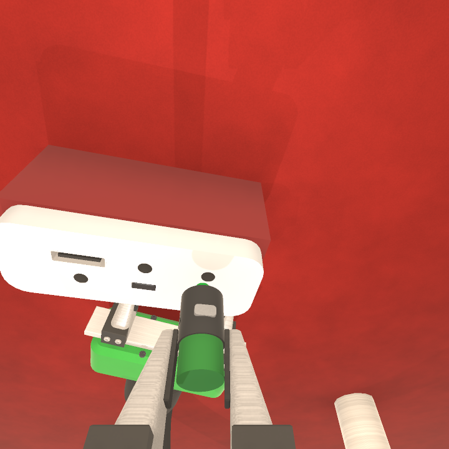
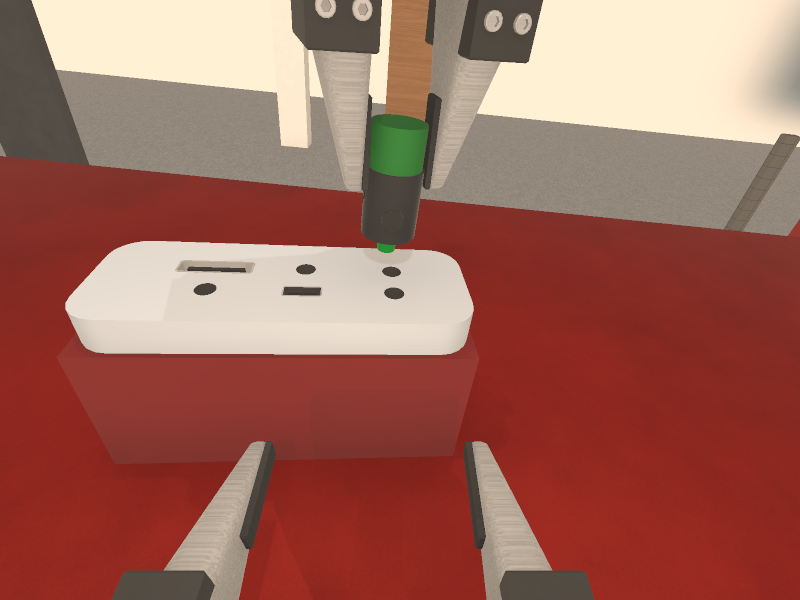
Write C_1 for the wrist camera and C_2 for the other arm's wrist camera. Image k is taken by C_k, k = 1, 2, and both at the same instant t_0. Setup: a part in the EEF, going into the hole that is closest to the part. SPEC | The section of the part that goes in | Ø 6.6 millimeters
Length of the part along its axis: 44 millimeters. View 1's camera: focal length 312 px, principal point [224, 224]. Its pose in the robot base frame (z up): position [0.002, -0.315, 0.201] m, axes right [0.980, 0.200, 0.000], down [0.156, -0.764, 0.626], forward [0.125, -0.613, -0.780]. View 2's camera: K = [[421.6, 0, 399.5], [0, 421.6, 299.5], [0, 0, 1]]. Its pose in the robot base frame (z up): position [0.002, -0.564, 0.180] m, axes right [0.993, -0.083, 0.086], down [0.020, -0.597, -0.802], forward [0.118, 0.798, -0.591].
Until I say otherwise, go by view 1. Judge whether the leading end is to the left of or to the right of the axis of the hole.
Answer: Left

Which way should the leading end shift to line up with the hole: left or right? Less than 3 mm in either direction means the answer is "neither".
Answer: neither

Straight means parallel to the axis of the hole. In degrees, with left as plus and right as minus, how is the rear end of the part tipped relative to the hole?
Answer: -2.1°

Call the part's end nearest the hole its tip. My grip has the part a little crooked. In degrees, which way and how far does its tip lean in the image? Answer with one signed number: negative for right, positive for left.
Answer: 2.1°

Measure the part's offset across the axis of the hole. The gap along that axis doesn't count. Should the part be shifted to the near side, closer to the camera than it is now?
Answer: No

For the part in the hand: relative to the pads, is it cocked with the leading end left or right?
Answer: Left

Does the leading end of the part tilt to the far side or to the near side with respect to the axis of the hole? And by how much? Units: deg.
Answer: 0.2 degrees to the far side
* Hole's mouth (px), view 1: [208, 277]
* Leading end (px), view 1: [202, 287]
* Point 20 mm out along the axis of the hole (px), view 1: [206, 310]
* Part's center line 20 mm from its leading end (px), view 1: [201, 323]
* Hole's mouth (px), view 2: [391, 271]
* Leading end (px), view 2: [385, 248]
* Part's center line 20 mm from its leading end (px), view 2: [391, 196]
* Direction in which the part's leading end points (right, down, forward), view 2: [-0.12, 0.81, 0.58]
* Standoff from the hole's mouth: 8.5 mm
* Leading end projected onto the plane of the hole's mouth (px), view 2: [384, 268]
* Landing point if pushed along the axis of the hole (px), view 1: [203, 273]

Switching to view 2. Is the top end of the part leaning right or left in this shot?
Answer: Right.

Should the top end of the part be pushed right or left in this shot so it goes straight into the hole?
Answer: Left.
